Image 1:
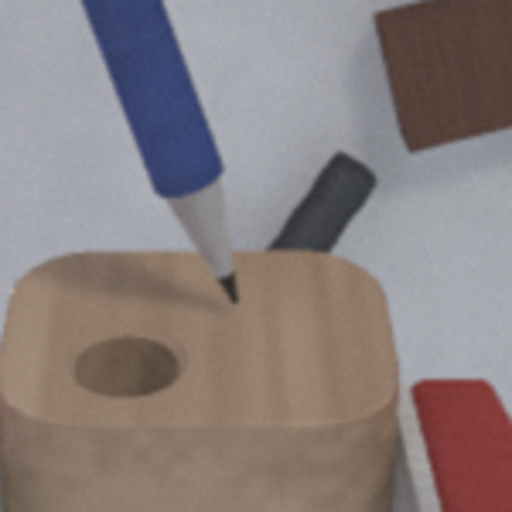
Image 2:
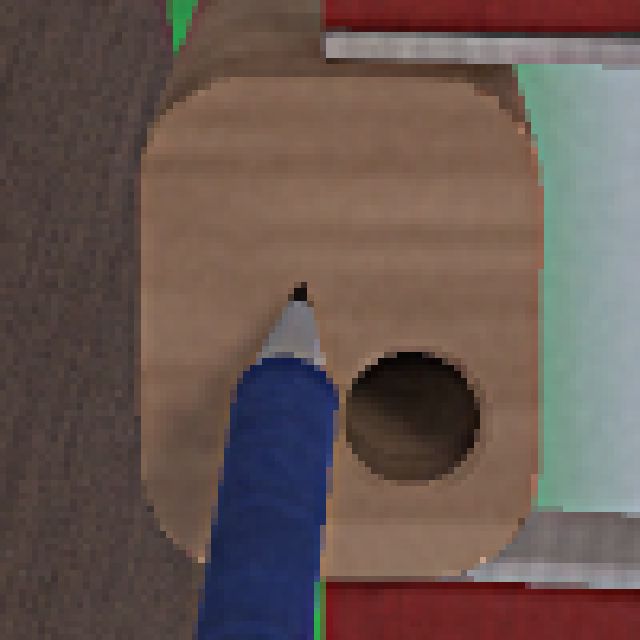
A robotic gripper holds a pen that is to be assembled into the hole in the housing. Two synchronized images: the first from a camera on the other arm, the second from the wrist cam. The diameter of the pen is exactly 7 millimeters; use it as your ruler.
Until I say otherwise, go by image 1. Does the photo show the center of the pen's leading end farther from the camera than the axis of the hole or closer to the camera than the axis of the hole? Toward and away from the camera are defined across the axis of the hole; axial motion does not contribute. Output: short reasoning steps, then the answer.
Image 1: leading end at [235, 301], hole at [126, 360]
Image 2: leading end at [301, 287], hole at [410, 421]
Let g be the gap along the axis, d the offset away from image 1's camera, and s the offset to the right in image 1
s ≈ 10.2 mm
In image 1 it looks 5.2 mm out along the axis: 0.82 g + 0.57 d - 0.02 s = 5.2
In image 2 it looks -7.3 mm across the axis (right is positive): -1.0 d + 0.03 s = -7.3
Solving: g = 1.3 mm, d = 7.6 mm
So: Farther
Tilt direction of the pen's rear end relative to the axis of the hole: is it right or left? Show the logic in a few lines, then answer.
Leading end at [235, 301]
30 mm back along its center line: [130, 23]
If it were straight, that would be at [238, 13]
The difference has a component of 107.6 px left
At about 11.12 px/mm, that's 107.6 / 11.12 = 9.7 mm
Its rear end leans asin(9.7 / 30) = 19° that way, so its leading end points right
So: Left
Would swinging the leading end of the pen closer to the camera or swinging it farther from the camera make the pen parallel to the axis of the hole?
Farther
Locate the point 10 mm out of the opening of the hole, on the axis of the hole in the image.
[124, 266]
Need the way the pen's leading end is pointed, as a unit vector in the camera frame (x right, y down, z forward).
[0.32, 0.90, 0.30]
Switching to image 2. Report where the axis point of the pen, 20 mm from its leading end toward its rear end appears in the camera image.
[278, 455]
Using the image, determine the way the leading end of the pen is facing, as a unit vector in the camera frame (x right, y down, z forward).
[0.11, -0.49, 0.87]
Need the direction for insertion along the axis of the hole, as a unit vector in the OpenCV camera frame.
[0.06, -0.18, 0.98]
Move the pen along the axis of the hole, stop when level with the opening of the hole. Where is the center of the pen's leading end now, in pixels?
[301, 282]
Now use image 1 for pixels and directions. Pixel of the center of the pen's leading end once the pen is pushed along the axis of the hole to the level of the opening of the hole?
[235, 312]
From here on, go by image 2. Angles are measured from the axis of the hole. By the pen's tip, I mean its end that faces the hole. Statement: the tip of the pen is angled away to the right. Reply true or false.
true
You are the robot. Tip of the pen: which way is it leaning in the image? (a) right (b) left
a
